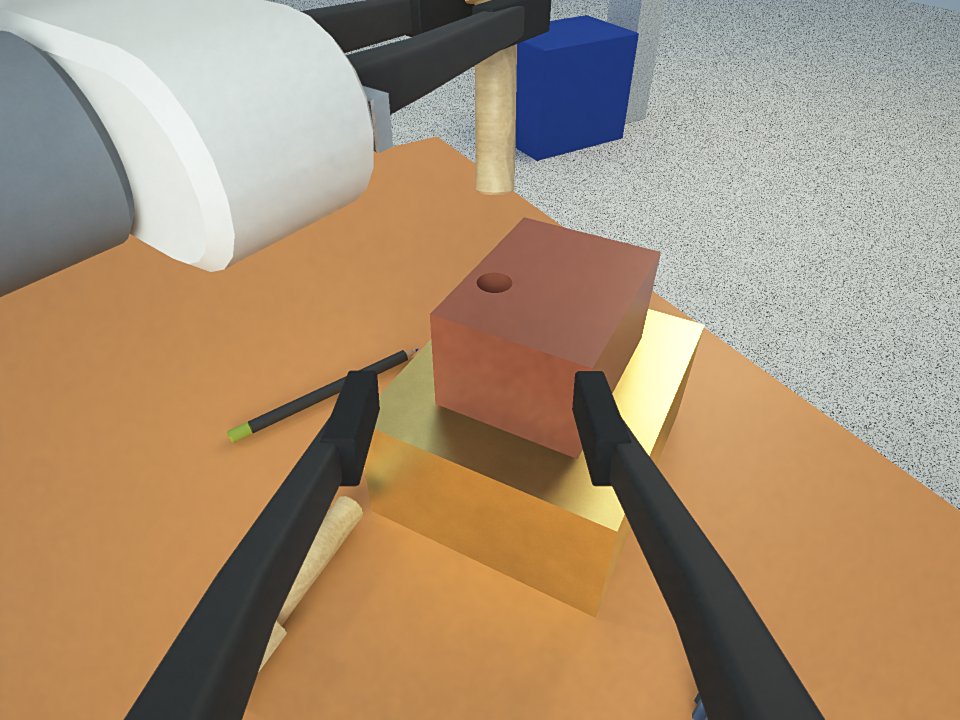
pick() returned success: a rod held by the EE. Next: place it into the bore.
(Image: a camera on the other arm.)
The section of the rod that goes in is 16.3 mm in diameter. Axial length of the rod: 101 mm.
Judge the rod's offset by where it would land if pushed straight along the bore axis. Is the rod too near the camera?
No

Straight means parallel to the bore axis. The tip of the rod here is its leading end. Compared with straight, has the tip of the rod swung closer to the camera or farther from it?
closer

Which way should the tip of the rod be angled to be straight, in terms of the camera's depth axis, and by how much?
Away from the camera, 16.3°

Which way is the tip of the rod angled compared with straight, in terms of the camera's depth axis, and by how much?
Toward the camera, 16.3°
